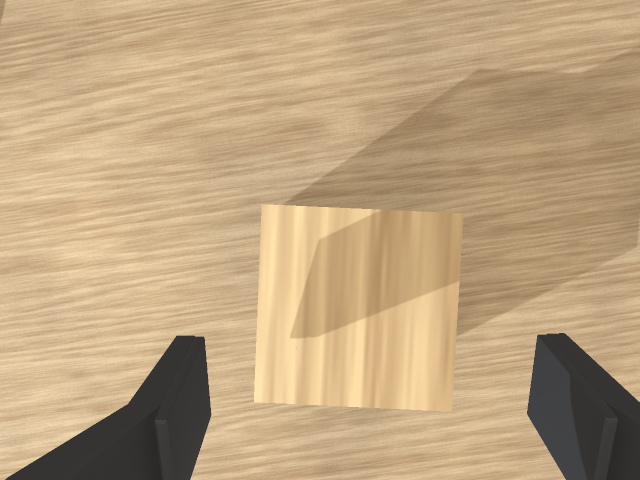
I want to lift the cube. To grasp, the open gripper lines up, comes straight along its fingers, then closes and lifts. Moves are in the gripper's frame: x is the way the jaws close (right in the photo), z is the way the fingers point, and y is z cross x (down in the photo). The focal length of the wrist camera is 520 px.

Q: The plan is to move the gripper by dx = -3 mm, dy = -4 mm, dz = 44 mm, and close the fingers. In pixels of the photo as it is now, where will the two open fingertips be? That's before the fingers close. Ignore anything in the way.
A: (226, 286) and (467, 284)

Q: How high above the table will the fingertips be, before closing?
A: 32 mm

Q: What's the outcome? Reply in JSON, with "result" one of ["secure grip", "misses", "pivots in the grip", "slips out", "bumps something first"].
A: {"result": "secure grip"}
